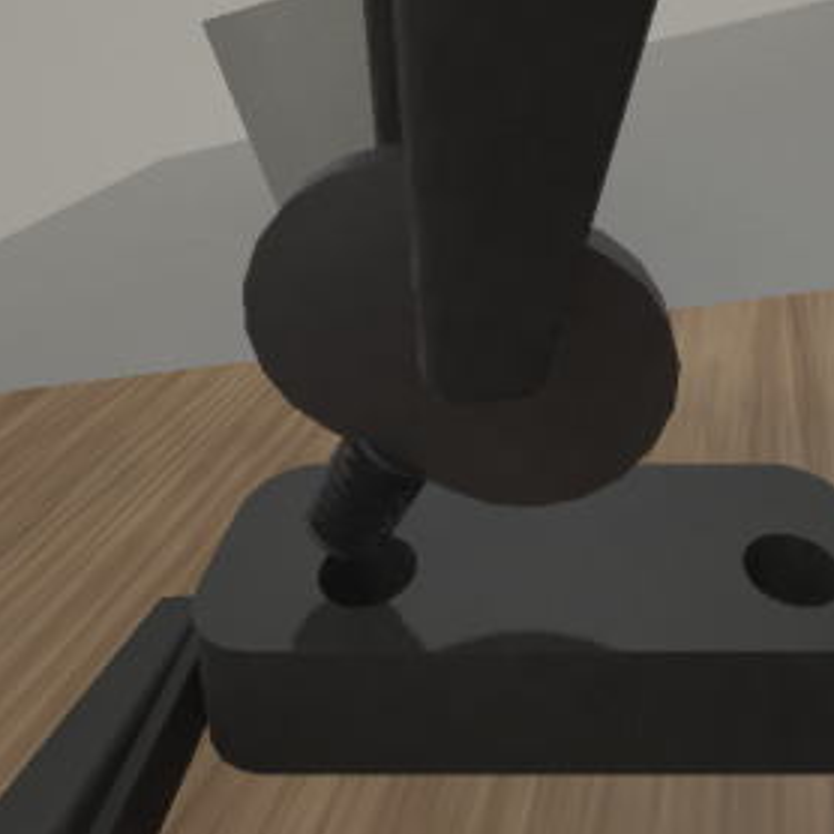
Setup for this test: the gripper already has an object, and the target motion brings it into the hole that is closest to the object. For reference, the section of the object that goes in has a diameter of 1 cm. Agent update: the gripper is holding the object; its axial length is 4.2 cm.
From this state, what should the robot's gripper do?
Swing the object's back end 29 degrees left and 11 degrees to the far side, pivoting on its tip. Shift the object 2 mm right and 1 mm to the far side. Then slide it straight in.
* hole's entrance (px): (368, 568)
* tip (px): (344, 522)
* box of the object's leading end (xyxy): [301, 486, 384, 562]
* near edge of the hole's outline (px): (371, 606)
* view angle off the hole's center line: 48 degrees
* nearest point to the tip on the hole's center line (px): (364, 512)
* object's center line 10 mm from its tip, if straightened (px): (337, 441)
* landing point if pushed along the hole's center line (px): (348, 579)
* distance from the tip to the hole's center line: 2 mm
